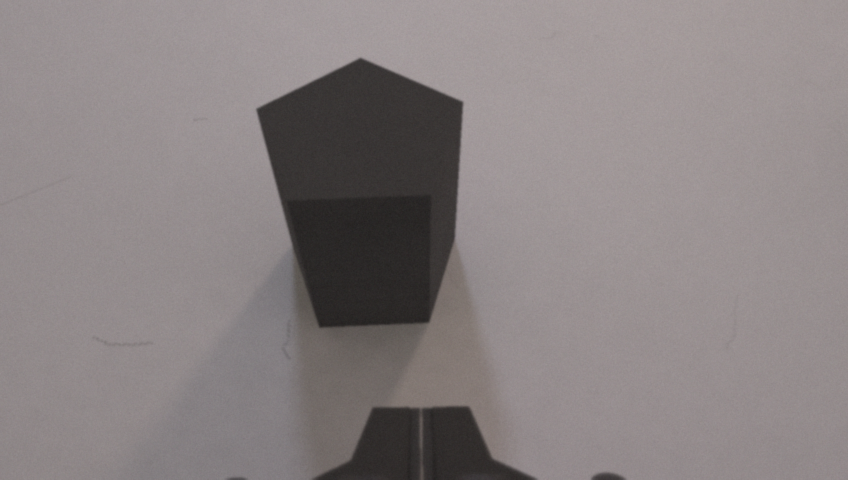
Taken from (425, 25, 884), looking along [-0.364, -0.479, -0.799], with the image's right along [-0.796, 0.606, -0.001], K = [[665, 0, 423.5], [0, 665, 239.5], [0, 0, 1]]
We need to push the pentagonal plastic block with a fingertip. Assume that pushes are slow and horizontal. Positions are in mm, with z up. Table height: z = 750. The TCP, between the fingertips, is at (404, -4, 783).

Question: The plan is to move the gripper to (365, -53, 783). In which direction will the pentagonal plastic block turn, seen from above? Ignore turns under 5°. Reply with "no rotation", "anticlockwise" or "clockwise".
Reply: anticlockwise

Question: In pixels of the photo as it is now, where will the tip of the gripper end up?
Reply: (425, 156)

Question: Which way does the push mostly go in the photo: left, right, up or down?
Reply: up

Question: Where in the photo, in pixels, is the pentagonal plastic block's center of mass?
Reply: (367, 204)
